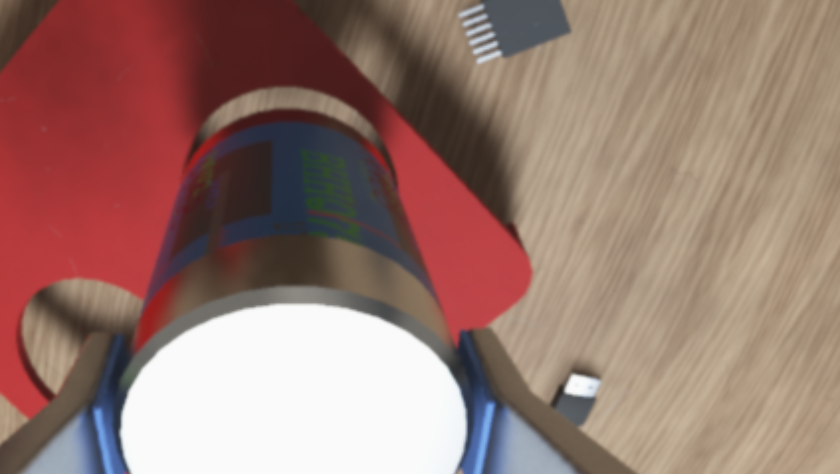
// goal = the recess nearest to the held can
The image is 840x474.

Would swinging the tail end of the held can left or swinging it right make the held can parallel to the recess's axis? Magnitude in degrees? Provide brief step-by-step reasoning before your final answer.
Leading end at [287, 211]
50 mm back along its center line: [290, 306]
If it were straight, that would be at [256, 298]
The difference has a component of 34.0 px right
At about 4.61 px/mm, that's 34.0 / 4.61 = 7.4 mm
Its tail end leans asin(7.4 / 50) = 9° that way, so its leading end points left
Answer: Left, 9°
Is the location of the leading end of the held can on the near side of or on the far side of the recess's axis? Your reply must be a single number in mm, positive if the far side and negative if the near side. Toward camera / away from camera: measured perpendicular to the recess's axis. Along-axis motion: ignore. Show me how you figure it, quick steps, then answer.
Leading end at [287, 211], recess at [288, 195]
Gap along the axis ≈ 26.7 mm
Pushed straight in, it lands at [298, 178]
Its miss has a component of 19.0 px to the near side
Scale that way ≈ 2.96 px/mm
Offset = 19.0 / 2.96 = 6.4 mm
Answer: -6.4
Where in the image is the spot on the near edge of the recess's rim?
[323, 94]
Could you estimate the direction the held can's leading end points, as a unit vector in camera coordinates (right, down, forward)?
[-0.01, -0.33, 0.94]
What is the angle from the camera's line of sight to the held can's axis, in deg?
24°
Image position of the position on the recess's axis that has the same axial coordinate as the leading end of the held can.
[275, 229]
